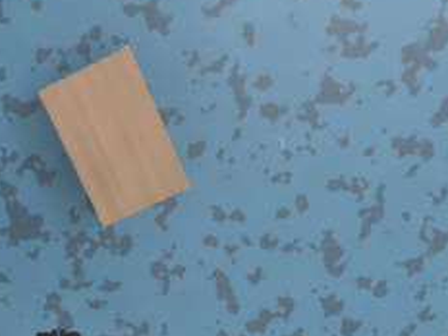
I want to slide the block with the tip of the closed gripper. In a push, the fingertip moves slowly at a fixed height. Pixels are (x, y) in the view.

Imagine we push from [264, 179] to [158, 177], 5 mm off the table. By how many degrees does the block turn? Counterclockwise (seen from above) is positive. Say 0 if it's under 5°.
-18
